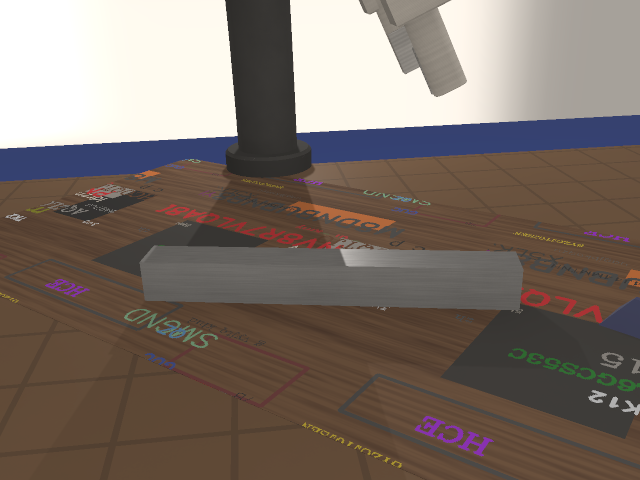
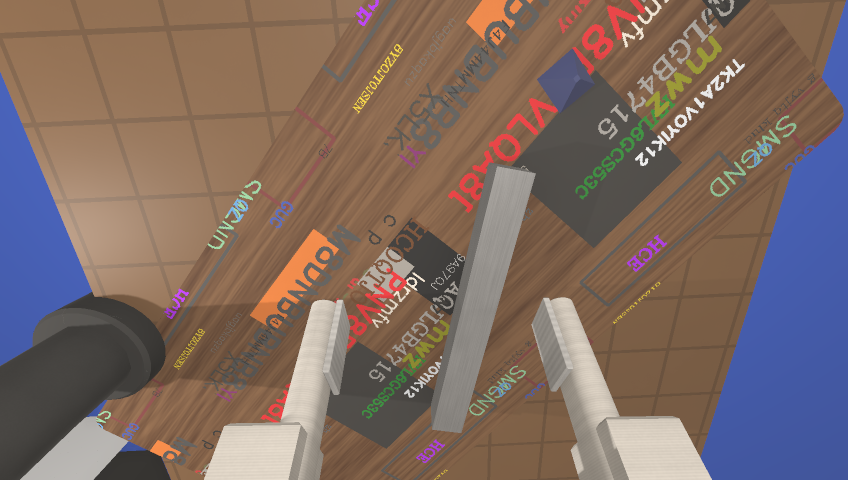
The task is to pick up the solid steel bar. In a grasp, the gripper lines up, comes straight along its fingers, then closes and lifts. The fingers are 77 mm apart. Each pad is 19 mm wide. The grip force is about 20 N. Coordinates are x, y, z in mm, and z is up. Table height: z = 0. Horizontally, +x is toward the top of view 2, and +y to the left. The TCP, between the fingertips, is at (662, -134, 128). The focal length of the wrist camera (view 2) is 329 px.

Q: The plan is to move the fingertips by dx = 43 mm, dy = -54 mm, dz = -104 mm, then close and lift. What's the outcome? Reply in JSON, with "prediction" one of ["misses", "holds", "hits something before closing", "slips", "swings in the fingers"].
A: {"prediction": "swings in the fingers"}

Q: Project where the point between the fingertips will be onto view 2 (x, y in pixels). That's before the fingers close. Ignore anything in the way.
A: (512, 171)

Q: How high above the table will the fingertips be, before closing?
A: 24 mm

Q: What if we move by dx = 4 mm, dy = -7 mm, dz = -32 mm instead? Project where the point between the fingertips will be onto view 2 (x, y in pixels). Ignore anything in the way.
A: (451, 269)

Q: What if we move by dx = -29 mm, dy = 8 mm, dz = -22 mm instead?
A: (422, 339)

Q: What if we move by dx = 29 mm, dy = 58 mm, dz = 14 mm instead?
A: (272, 259)

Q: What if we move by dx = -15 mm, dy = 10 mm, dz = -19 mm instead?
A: (417, 318)

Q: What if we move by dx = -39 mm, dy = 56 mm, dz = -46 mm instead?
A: (337, 330)

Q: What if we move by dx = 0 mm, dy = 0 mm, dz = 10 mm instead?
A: (444, 326)

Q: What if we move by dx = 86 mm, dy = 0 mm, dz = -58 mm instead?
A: (436, 93)

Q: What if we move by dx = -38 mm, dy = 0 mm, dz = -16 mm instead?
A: (438, 361)
